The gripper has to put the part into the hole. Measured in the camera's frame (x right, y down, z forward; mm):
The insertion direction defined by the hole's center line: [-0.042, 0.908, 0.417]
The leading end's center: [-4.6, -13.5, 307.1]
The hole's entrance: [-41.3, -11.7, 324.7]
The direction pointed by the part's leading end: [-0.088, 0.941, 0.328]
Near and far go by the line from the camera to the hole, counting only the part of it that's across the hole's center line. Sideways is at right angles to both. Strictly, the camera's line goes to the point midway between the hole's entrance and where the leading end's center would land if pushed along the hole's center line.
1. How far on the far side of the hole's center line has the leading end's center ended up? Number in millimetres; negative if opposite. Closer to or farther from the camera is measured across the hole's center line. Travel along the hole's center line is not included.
-17
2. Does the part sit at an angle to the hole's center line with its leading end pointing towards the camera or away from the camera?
towards
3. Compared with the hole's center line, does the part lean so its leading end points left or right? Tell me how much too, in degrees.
left, 3°
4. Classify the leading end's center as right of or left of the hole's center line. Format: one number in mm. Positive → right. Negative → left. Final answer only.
35
